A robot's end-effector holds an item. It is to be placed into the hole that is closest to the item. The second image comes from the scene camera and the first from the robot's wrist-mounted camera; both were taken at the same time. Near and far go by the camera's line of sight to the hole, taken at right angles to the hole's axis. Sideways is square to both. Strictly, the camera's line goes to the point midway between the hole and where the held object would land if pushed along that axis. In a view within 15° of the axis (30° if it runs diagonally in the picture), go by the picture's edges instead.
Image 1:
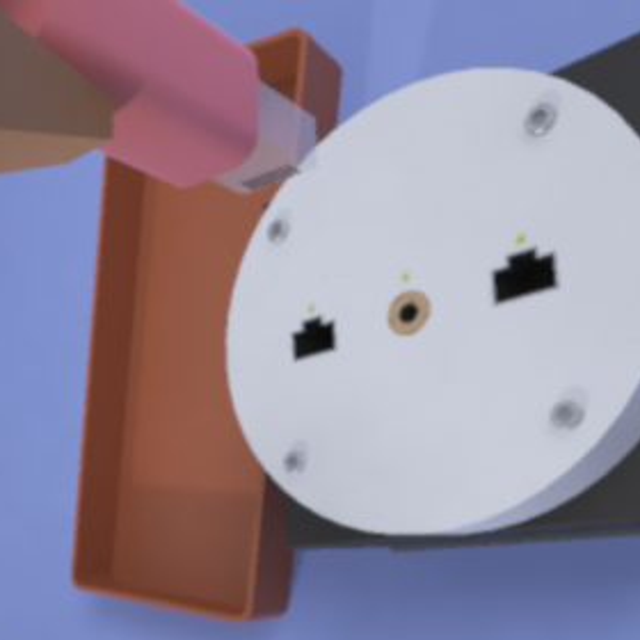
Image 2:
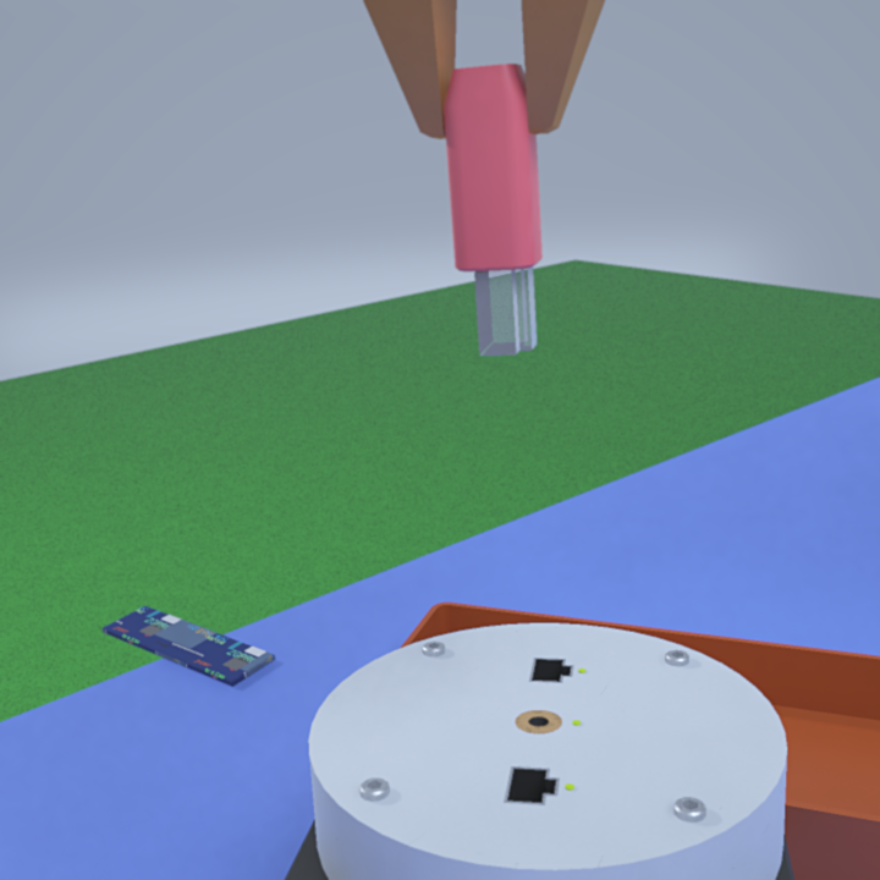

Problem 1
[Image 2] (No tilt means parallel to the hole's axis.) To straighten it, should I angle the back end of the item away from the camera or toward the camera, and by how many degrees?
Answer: Away from the camera, 3 degrees
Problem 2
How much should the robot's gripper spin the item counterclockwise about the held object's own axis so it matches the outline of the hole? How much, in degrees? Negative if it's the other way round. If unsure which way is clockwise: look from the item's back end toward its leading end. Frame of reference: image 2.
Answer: 4
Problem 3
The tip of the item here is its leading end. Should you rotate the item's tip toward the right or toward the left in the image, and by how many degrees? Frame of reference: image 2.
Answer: Toward the left, 2°
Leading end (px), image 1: (278, 158)
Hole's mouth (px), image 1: (523, 279)
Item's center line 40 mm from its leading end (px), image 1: (69, 40)
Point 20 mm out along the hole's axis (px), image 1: (484, 257)
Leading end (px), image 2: (504, 348)
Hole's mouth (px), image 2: (527, 785)
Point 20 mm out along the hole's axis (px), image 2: (524, 695)
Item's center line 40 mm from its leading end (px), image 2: (490, 118)
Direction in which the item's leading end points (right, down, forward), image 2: [0.08, 0.96, 0.28]
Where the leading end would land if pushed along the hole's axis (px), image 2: (518, 785)
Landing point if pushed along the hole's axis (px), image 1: (525, 287)
